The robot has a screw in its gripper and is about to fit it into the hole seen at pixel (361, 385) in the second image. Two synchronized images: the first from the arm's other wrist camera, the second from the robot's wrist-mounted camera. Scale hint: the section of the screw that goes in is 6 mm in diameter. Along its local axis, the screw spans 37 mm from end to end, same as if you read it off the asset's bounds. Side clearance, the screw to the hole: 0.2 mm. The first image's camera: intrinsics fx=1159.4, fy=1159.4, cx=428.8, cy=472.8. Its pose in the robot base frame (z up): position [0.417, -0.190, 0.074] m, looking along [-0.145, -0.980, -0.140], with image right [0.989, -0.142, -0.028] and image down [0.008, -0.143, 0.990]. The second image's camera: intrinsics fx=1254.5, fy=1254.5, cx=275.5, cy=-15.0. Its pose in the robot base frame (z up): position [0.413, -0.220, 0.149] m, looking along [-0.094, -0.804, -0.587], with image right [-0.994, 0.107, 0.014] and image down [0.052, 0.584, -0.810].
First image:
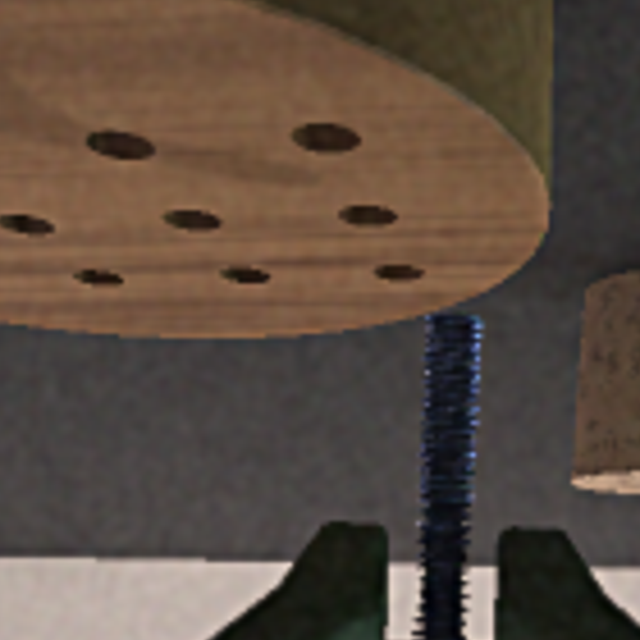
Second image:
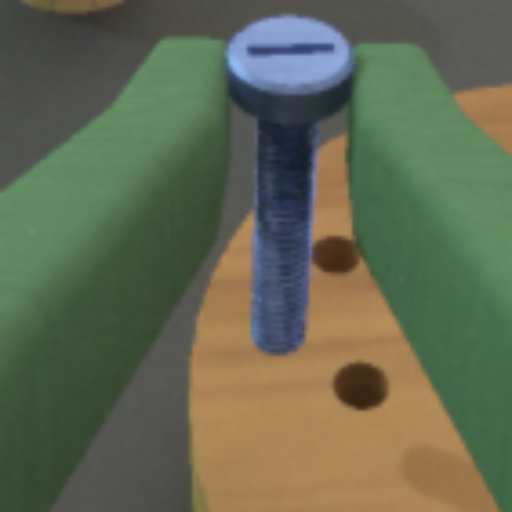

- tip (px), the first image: [453, 317]
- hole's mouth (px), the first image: [367, 216]
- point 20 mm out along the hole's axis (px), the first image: [360, 400]
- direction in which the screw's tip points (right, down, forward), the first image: [0.04, -0.99, 0.09]
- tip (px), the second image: [278, 335]
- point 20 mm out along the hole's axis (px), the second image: [371, 265]
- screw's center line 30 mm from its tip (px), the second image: [288, 114]
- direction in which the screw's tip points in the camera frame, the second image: [-0.03, 0.84, 0.55]
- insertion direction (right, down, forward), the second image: [-0.01, 0.81, 0.59]
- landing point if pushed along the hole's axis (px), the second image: [276, 402]
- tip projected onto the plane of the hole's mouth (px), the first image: [456, 209]

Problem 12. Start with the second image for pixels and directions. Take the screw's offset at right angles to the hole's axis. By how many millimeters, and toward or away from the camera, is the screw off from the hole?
3 mm toward the camera.

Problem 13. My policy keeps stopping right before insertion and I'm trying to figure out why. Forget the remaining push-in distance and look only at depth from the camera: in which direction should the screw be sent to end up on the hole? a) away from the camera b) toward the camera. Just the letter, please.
a

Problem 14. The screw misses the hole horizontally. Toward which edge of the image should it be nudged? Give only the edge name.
right

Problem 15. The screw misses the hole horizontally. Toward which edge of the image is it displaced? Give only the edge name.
left

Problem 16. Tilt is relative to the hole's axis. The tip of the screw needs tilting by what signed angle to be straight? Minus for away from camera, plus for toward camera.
-3°
